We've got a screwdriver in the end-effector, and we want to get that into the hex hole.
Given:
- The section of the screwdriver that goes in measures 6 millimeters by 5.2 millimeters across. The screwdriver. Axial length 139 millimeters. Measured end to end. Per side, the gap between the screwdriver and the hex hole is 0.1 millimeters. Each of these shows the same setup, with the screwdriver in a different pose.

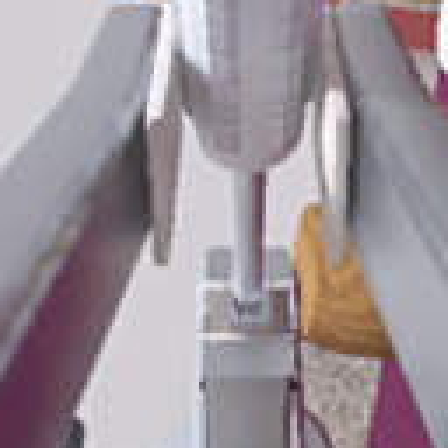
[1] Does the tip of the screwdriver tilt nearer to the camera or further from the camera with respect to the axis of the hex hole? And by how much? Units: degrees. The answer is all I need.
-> 0.0°
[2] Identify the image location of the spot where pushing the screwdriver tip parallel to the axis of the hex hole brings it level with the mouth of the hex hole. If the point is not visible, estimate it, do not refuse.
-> (248, 300)

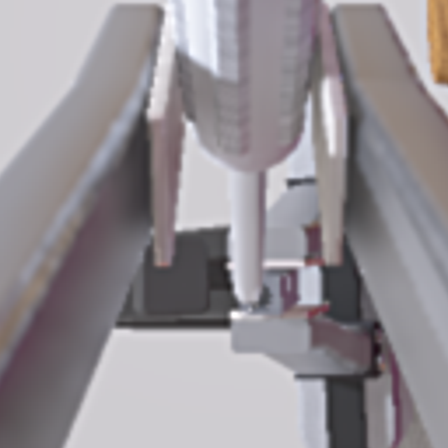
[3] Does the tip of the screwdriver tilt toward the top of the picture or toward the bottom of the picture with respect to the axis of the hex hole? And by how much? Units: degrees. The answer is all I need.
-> 24.1° down
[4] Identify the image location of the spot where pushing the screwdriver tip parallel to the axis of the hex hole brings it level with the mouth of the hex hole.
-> (277, 274)

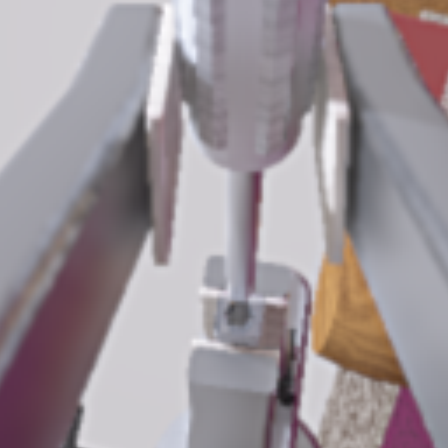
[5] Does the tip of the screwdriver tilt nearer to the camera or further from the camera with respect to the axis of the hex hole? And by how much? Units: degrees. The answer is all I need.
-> 0.2° further
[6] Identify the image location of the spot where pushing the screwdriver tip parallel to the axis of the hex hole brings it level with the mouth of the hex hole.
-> (241, 302)

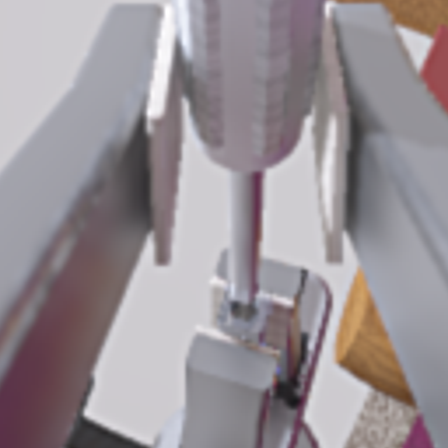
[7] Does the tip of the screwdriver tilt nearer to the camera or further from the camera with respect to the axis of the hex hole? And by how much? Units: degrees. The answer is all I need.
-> 0.1° further
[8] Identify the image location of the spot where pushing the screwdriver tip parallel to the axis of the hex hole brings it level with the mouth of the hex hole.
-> (244, 306)

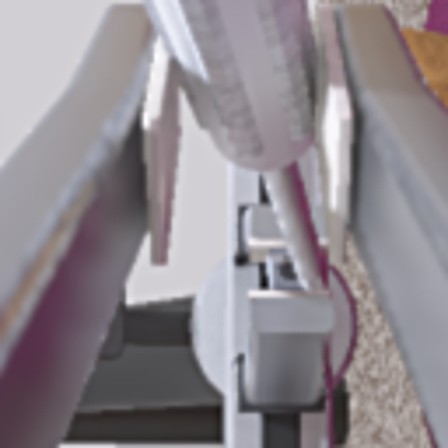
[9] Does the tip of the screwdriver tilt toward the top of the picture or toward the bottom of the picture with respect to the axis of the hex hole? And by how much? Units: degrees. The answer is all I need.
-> 13.6° down
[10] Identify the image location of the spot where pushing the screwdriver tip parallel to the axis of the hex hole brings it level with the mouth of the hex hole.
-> (308, 282)

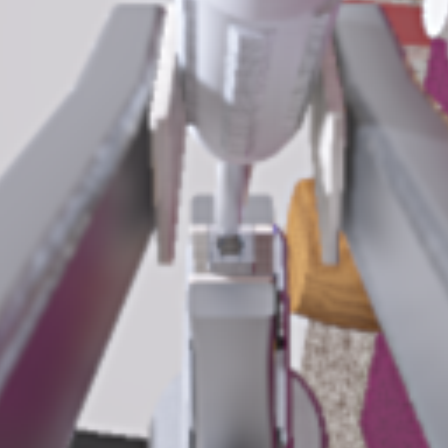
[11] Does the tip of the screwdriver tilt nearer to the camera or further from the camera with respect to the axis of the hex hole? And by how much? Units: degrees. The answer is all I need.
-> 8.8° further
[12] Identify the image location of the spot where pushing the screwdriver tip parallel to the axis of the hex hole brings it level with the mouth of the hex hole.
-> (228, 237)

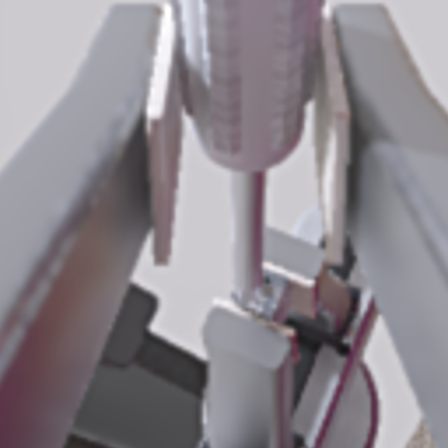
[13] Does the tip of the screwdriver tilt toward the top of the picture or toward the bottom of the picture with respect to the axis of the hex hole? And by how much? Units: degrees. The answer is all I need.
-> 6.3° down
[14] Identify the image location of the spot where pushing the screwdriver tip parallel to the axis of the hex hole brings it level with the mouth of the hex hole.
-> (254, 300)
